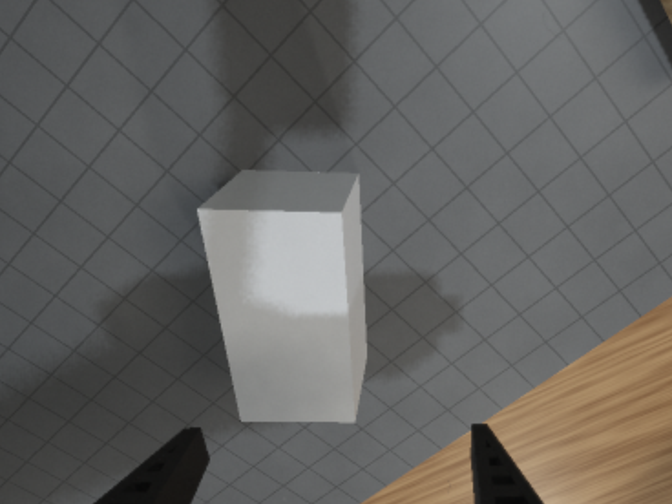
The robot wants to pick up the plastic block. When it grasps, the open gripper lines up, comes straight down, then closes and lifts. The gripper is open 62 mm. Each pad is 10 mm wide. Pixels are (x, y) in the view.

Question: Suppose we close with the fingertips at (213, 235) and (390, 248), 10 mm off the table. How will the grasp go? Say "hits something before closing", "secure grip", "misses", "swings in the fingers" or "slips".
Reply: secure grip
